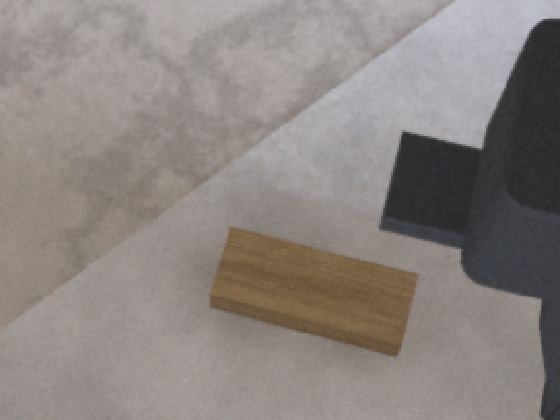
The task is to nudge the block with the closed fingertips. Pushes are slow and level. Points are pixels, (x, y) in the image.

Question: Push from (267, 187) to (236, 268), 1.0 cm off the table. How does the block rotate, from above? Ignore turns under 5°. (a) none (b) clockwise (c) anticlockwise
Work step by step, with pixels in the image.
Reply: In the image, it goes mostly down.
The center of mass is at (312, 291).
The push's line passes left of the center of mass.
Pushing down, left of the center of mass, turns it counterclockwise.
Answer: c
